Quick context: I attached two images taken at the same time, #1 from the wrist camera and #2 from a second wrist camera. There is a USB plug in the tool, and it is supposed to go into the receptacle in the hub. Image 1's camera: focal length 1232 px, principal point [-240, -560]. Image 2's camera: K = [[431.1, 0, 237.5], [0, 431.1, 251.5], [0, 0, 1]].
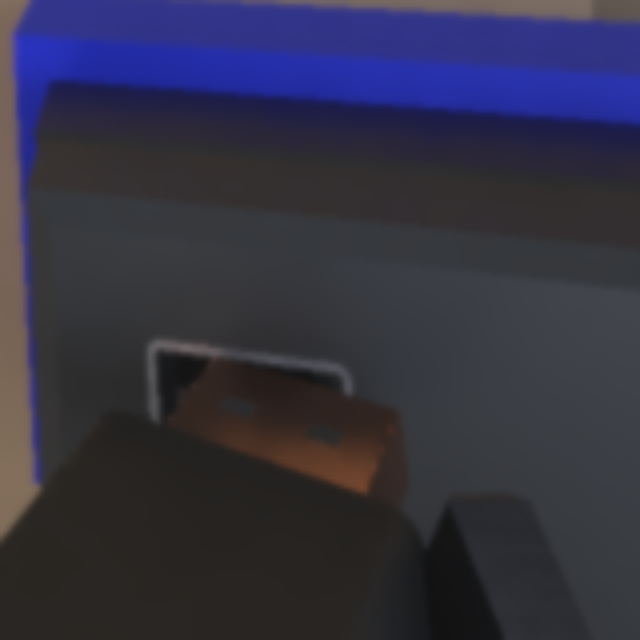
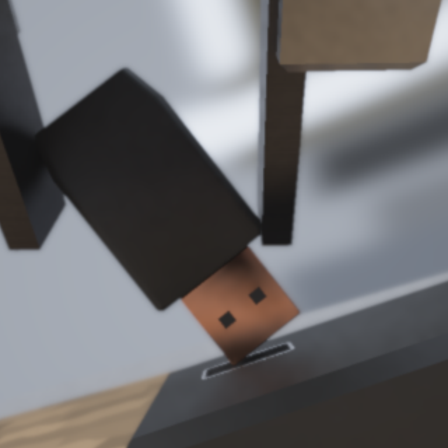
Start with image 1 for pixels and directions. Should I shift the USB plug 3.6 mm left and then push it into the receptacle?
No. Swing the USB plug's tail end 20° right, pivoting on its leading end. Then make that move, and guide it straight in.
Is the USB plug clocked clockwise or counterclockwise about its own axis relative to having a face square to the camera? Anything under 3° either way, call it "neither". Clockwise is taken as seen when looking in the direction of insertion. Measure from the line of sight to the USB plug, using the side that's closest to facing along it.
Counterclockwise
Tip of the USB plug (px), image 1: [307, 416]
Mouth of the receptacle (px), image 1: [249, 400]
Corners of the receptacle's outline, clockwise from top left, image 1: [153, 347], [342, 372], [351, 455], [159, 426]
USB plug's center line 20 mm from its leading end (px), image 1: [210, 596]
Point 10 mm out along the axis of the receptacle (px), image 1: [260, 481]
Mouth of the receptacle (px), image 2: [247, 360]
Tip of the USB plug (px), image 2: [266, 336]
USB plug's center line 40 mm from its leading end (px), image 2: [90, 113]
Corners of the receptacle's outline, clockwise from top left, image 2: [206, 369], [286, 343], [291, 349], [204, 378]
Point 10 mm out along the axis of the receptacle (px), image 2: [225, 292]
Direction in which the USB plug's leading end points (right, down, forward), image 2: [0.62, 0.79, 0.03]
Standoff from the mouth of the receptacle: 2.2 mm
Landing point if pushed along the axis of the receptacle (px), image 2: [271, 351]
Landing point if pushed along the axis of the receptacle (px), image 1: [304, 400]
